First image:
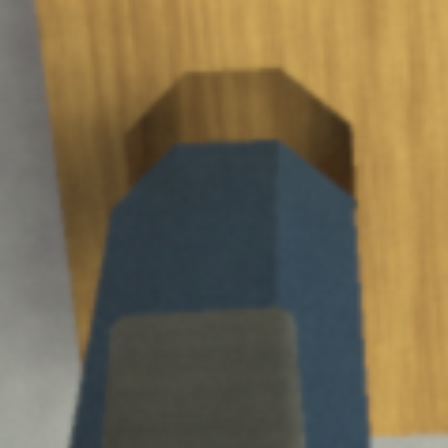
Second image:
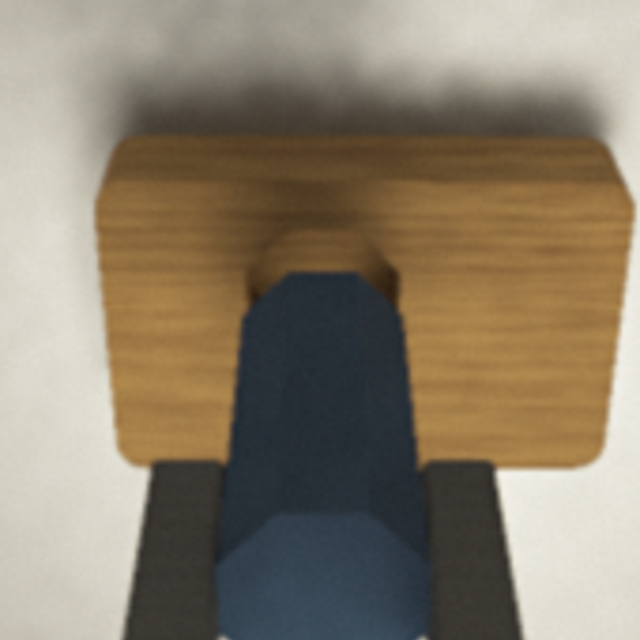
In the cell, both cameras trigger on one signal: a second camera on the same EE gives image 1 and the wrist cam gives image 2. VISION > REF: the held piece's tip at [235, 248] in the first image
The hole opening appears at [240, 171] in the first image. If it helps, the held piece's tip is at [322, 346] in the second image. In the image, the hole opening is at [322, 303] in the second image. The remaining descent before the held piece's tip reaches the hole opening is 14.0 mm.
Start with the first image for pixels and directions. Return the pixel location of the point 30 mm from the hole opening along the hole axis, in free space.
[231, 351]

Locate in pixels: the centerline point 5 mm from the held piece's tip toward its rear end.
[234, 278]

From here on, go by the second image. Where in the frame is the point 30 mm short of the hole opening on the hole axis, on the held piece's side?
[322, 403]

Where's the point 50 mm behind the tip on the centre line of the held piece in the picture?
[323, 553]

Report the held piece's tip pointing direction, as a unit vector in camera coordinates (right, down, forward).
[-0.01, -0.58, 0.82]

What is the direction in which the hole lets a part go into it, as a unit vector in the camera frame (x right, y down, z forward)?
[-0.01, -0.58, 0.82]

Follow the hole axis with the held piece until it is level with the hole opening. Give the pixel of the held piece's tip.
[322, 302]

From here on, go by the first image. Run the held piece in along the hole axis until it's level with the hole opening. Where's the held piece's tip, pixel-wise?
[239, 171]
